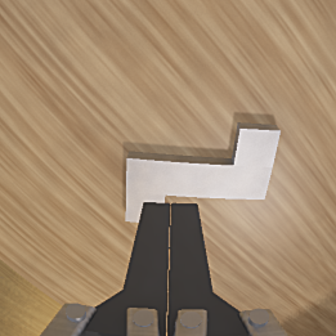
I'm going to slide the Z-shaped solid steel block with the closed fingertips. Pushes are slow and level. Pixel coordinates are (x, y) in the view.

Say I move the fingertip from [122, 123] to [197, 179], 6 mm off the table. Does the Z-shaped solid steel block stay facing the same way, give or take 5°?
No.
